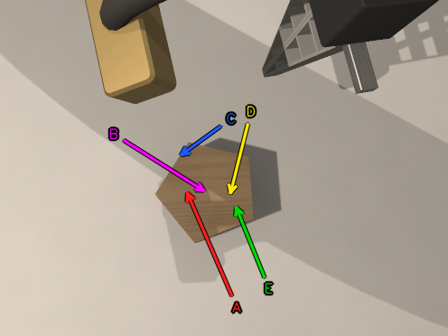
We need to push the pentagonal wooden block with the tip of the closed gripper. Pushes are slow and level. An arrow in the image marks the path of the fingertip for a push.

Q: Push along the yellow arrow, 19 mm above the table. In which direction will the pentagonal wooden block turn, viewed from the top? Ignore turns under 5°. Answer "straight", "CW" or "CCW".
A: CW
